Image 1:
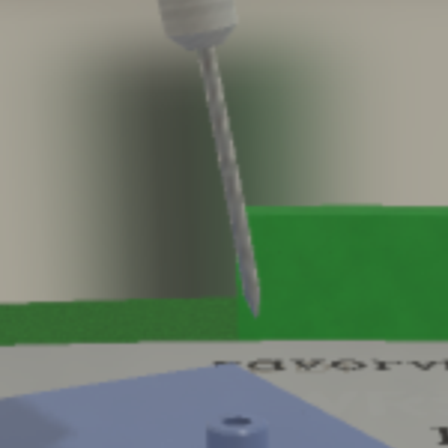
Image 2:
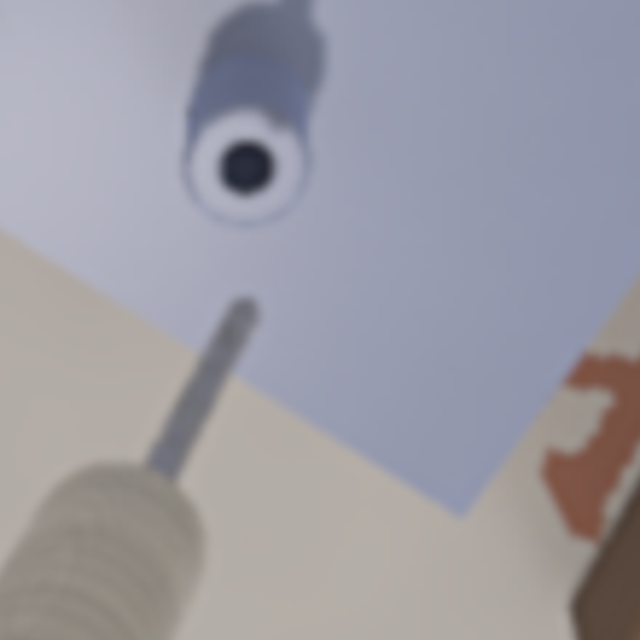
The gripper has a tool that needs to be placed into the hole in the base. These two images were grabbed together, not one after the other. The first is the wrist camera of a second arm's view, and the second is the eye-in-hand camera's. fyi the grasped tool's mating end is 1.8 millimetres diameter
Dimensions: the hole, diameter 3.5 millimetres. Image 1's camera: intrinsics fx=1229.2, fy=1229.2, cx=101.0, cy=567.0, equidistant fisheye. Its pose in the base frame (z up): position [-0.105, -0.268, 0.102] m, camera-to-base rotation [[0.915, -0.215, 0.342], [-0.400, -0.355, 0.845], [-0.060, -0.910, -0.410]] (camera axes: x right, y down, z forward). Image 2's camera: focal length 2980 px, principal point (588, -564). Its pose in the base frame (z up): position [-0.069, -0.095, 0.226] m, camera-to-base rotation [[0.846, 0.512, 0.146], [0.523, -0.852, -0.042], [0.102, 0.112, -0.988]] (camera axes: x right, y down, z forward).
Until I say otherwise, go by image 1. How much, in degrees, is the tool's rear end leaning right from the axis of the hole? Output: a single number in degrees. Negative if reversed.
-8
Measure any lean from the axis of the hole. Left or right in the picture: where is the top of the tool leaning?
Left
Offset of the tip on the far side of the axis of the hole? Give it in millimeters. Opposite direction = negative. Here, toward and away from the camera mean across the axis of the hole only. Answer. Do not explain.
-1
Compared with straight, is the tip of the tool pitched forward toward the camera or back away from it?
The tip is pitched back away from the camera.
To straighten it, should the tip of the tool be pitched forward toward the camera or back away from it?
The tip should be pitched forward toward the camera.
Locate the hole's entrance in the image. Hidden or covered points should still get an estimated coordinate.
(236, 421)
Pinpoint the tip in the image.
(256, 317)
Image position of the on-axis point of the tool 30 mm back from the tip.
(206, 55)
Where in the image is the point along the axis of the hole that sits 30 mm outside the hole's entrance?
(228, 163)
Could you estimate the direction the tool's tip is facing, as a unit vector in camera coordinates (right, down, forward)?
[0.21, 0.85, 0.48]
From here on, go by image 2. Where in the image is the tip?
(251, 298)
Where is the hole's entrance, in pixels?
(246, 167)
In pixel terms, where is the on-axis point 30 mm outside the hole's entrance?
(239, 389)
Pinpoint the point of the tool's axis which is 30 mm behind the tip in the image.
(132, 523)
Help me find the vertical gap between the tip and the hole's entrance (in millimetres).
13 mm
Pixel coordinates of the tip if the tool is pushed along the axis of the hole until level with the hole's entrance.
(253, 211)
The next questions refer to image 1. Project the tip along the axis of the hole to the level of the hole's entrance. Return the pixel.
(258, 423)
